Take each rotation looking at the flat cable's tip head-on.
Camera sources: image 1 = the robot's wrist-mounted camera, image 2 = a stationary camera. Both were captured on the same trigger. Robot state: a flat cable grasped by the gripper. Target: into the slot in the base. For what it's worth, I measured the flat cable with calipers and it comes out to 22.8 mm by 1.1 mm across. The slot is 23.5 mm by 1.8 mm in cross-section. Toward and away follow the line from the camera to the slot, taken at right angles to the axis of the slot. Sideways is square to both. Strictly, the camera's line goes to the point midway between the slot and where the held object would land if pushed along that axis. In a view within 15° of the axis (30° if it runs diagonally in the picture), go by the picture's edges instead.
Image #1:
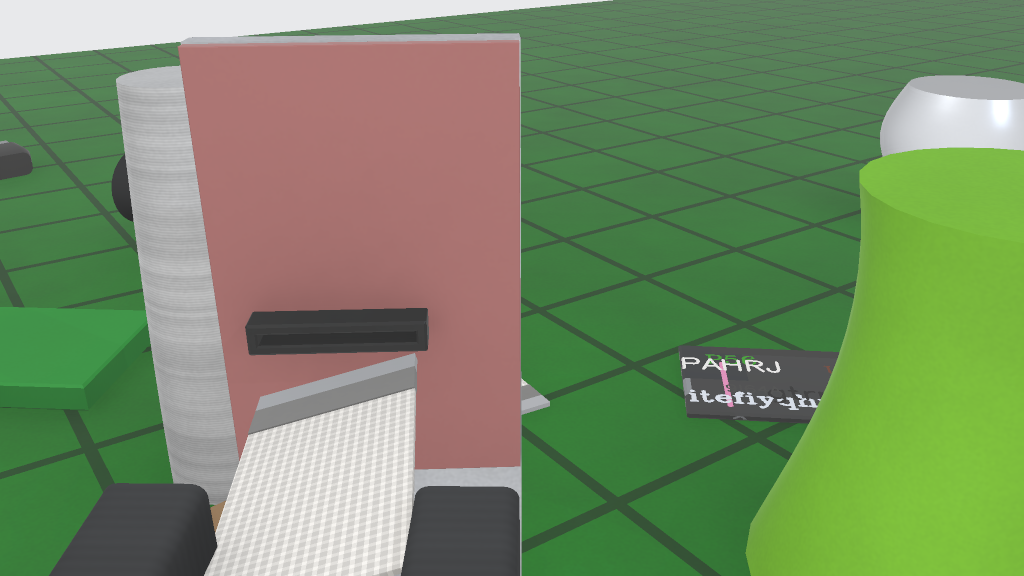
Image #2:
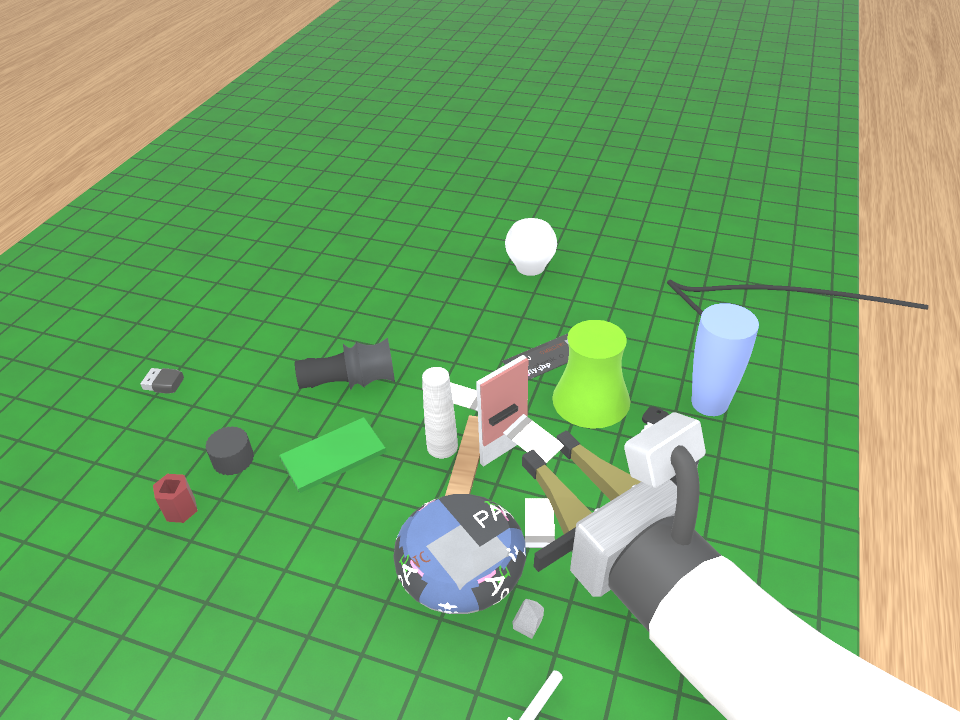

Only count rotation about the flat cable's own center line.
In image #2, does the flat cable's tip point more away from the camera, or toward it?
Away

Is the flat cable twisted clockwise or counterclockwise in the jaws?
Clockwise
